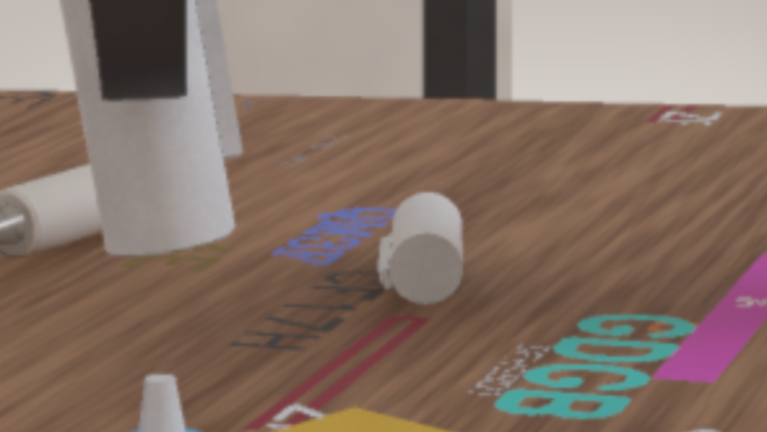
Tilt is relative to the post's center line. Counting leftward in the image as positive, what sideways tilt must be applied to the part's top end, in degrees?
-8°
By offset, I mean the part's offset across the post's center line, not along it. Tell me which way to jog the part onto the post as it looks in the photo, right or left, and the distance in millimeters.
Left, 1.9 millimeters
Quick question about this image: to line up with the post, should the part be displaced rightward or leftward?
It should be displaced leftward.
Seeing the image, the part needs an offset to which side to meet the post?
The left
